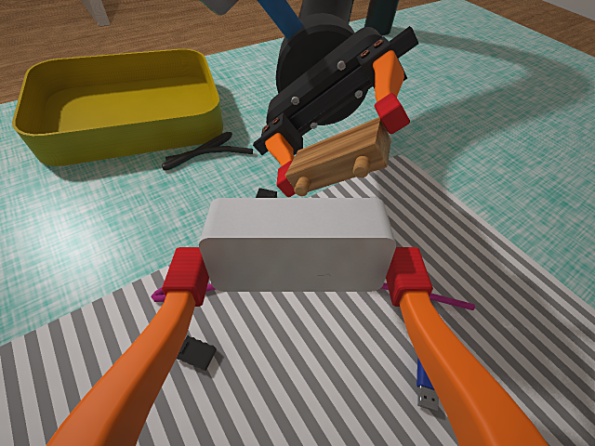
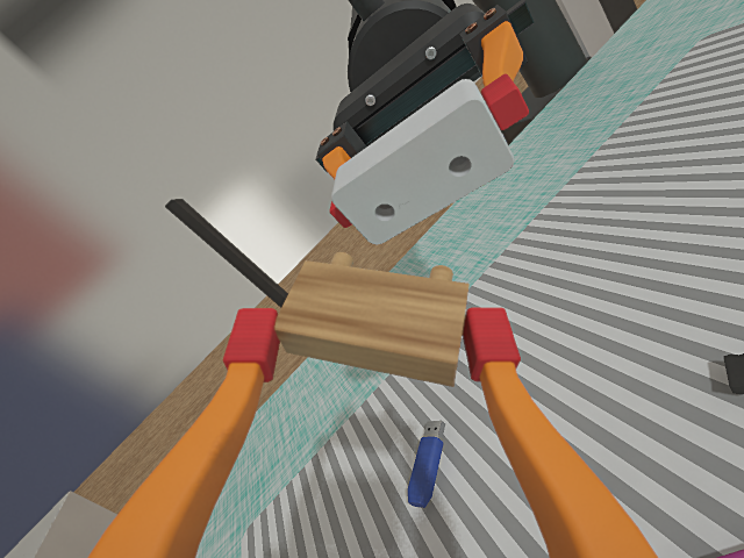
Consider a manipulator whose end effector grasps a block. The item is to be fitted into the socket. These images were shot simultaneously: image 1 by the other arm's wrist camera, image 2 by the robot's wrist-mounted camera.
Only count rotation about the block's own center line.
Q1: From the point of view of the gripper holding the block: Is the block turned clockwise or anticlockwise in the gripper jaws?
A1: Anticlockwise

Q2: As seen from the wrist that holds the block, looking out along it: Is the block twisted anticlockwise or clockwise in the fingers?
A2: Anticlockwise

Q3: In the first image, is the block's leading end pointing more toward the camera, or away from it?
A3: Toward
